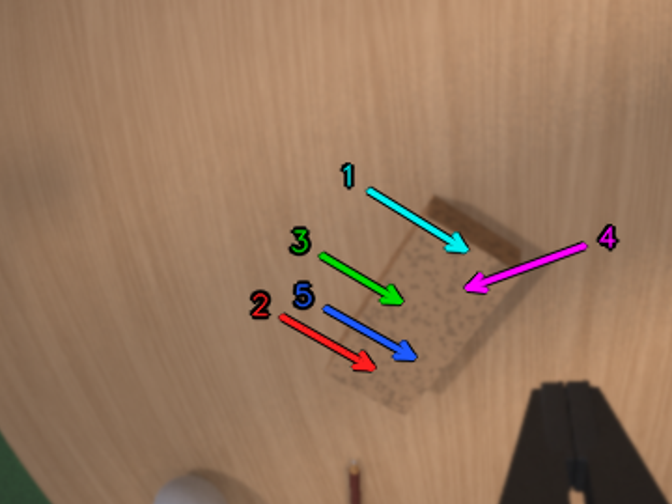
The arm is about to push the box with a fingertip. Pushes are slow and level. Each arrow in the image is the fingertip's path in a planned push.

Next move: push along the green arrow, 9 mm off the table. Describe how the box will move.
It slides along with almost no turn.
